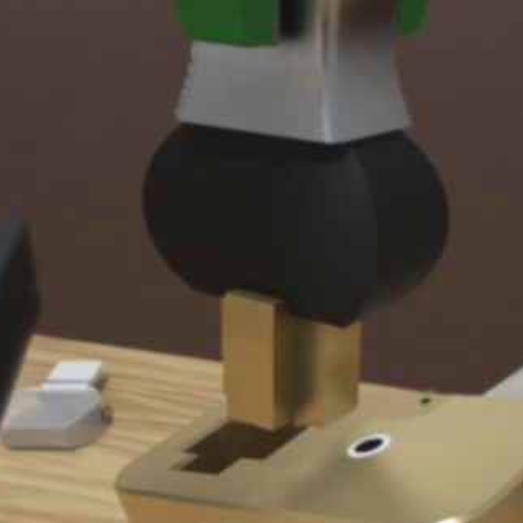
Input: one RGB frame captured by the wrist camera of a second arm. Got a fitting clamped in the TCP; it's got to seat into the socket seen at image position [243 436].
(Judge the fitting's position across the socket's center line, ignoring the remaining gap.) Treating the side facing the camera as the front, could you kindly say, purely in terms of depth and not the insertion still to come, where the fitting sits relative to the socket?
In front of it
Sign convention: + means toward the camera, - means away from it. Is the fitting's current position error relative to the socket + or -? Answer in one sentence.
The error is +.
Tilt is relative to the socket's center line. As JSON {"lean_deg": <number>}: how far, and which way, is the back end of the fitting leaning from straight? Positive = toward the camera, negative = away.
{"lean_deg": 6.4}
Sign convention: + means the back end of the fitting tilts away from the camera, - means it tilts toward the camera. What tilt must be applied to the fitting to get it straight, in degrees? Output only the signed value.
+6.4
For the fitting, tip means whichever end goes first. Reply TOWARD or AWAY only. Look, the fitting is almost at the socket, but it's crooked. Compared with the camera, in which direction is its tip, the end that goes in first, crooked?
AWAY
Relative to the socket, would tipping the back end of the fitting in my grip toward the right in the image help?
No
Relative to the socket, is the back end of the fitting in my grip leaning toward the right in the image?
Yes
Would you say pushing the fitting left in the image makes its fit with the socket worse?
No
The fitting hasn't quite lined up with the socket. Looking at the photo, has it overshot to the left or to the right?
It has overshot to the right.
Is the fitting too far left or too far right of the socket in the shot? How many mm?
Right, 10.7 mm
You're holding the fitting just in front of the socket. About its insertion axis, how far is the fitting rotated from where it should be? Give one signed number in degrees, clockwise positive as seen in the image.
-7.0°
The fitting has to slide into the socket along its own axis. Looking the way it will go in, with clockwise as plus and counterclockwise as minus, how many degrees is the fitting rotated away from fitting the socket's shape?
-7.0°
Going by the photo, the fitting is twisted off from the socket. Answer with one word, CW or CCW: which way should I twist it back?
CW
